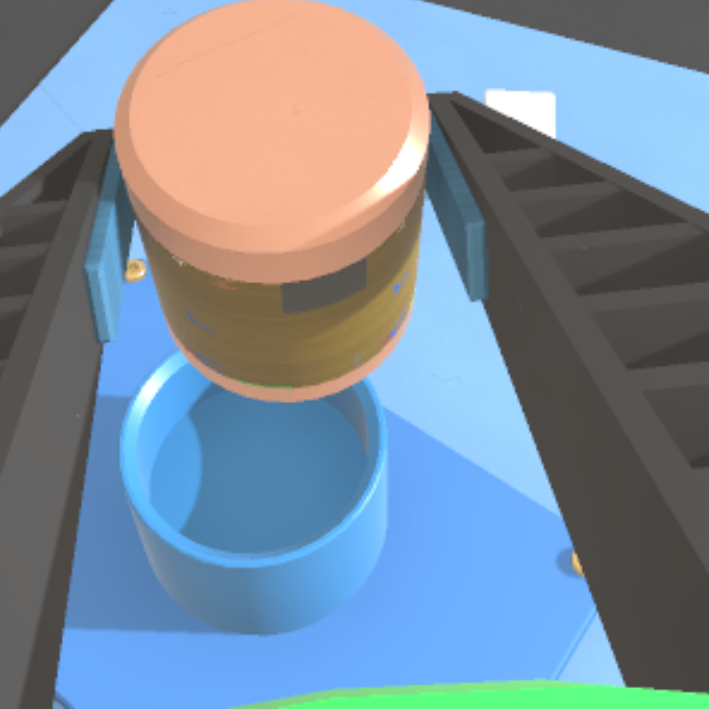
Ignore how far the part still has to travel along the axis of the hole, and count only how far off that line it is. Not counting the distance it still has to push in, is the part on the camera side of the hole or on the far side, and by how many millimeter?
On the camera side, 14.3 mm.

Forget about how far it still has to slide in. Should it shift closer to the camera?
No

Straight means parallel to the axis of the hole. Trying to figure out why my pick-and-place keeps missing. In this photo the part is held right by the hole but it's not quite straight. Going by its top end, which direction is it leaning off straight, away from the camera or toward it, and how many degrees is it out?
Toward the camera, 8°

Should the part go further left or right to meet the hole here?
left

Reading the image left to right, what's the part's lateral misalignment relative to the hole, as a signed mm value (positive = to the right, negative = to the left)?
+9.1 mm
